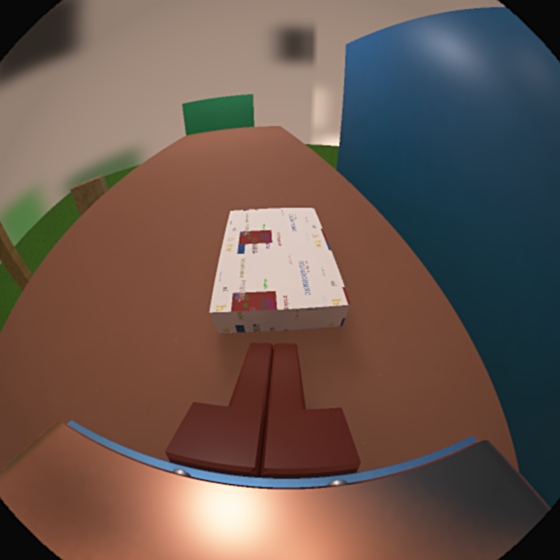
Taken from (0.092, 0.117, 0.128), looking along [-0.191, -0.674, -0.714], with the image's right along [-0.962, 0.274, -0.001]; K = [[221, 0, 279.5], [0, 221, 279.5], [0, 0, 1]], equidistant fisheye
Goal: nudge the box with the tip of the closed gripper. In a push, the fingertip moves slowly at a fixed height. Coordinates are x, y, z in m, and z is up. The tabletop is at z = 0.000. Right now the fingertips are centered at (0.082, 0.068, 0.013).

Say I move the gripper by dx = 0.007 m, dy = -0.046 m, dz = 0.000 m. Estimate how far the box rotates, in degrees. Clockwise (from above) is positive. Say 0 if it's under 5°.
10
